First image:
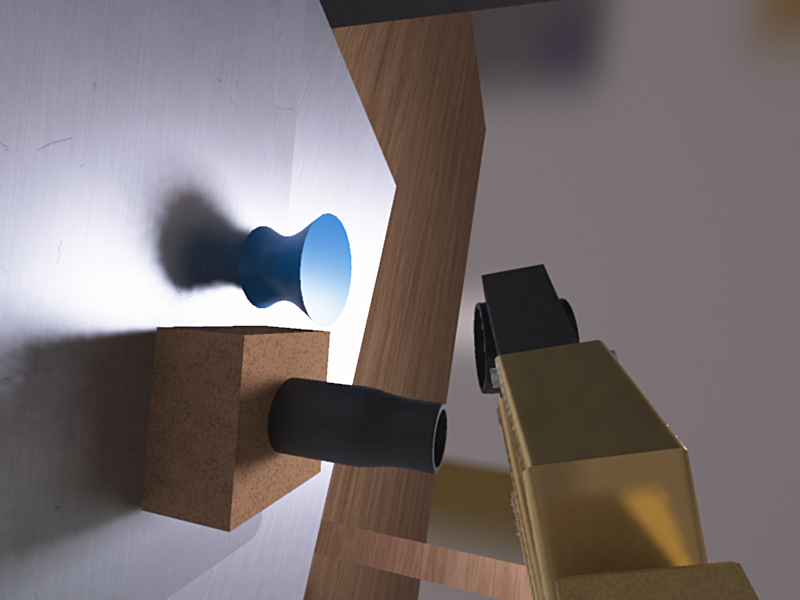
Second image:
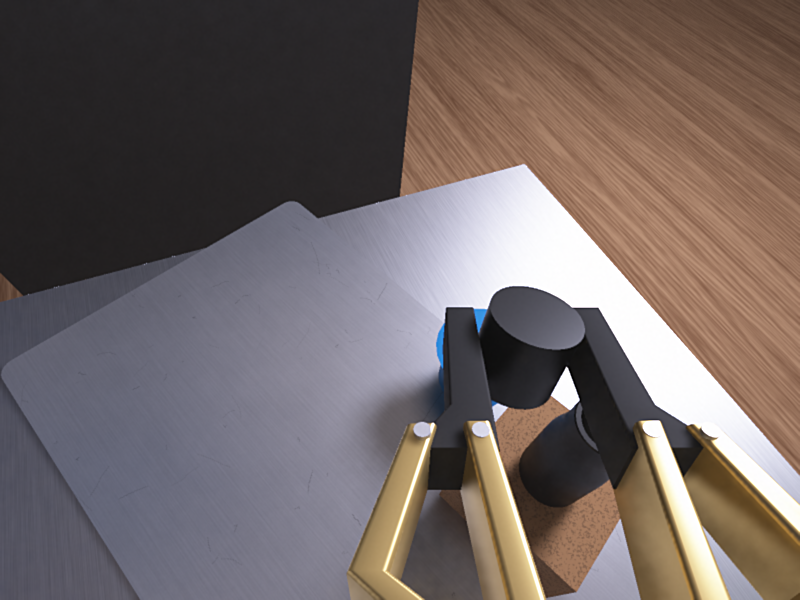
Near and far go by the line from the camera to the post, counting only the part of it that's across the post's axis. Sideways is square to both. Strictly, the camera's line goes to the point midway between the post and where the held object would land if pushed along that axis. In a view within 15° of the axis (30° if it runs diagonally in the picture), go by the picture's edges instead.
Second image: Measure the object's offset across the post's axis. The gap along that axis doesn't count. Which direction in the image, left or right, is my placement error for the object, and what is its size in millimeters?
Left, 37.5 mm
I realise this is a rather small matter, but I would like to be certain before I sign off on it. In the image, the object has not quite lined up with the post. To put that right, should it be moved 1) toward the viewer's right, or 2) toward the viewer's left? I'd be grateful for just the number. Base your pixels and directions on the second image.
1
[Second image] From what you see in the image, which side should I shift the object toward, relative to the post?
The right
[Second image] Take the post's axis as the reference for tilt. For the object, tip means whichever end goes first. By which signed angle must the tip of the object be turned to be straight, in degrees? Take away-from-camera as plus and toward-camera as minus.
+14.9°
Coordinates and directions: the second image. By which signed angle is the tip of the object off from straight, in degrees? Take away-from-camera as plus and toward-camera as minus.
-14.9°
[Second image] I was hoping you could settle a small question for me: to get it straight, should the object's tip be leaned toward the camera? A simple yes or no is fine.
No
